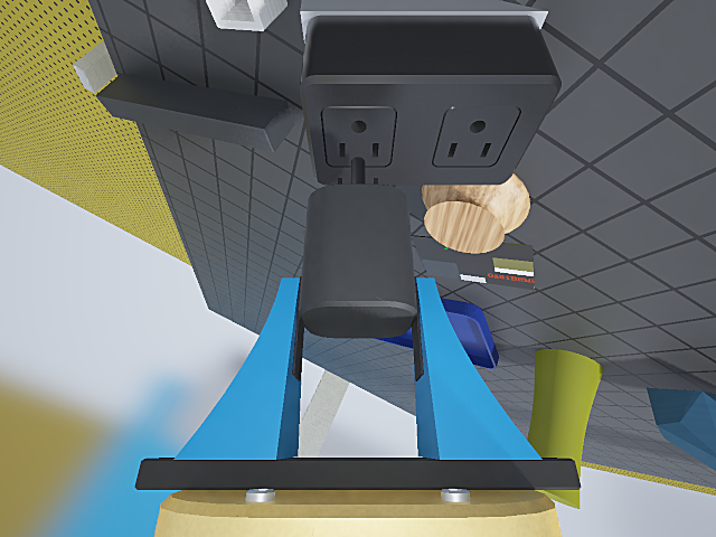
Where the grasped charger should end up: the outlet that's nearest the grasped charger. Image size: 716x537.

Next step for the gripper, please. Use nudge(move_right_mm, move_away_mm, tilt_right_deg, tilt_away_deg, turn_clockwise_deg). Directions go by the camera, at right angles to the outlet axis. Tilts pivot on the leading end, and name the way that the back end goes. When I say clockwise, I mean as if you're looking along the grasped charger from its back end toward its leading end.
nudge(0.3, 0.0, 0, 0, 0)
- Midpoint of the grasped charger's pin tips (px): (357, 173)
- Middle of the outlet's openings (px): (358, 139)
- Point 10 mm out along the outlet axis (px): (358, 160)
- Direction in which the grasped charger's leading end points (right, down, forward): [0.00, -0.89, 0.46]
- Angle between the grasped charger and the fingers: 0°
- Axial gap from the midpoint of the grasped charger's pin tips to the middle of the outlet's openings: 16.2 mm
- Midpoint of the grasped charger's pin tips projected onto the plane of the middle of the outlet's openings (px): (357, 139)
